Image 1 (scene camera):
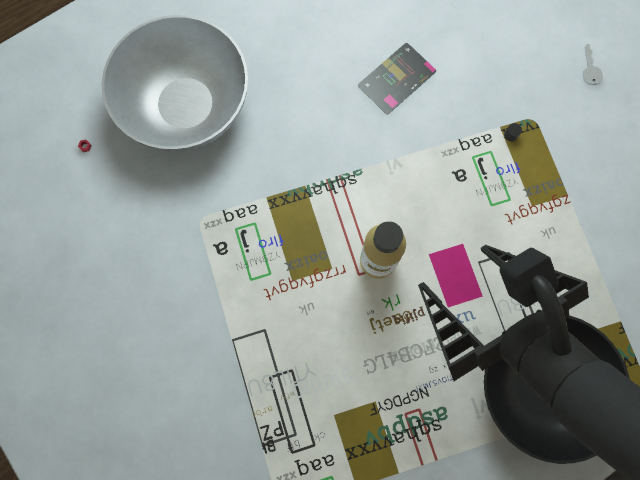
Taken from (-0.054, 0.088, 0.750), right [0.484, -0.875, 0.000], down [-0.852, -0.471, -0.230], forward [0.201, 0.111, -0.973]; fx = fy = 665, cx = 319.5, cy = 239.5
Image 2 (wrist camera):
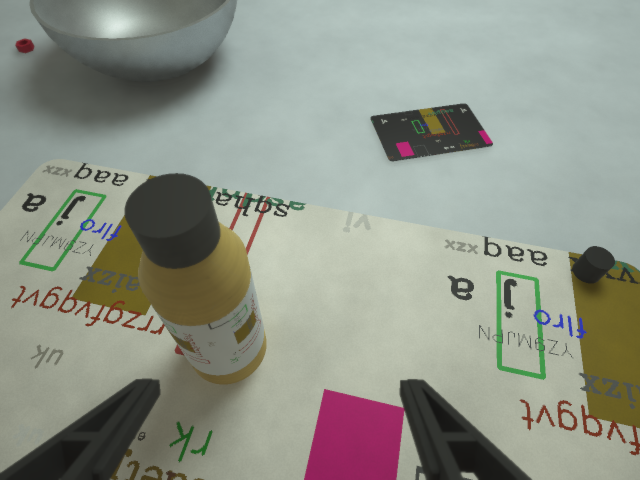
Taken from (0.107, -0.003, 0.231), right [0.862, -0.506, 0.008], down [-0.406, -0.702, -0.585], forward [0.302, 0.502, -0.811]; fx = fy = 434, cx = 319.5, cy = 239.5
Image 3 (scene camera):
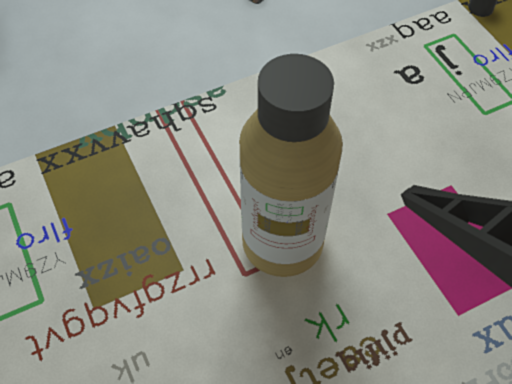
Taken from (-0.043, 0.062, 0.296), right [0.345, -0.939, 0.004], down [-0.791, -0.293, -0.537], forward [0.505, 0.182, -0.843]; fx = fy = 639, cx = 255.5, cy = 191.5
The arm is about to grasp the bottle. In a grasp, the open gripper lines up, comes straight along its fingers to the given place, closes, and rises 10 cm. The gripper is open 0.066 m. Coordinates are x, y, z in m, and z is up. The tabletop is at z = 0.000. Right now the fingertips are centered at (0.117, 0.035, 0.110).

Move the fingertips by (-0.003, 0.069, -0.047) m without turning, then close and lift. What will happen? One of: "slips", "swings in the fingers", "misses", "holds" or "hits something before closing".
holds

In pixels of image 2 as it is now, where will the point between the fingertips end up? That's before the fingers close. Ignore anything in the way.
(209, 287)

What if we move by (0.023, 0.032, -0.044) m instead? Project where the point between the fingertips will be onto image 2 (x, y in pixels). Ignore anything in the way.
(301, 322)

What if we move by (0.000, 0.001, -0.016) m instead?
(282, 401)

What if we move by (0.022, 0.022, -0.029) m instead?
(312, 329)

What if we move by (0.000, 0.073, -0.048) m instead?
(213, 279)
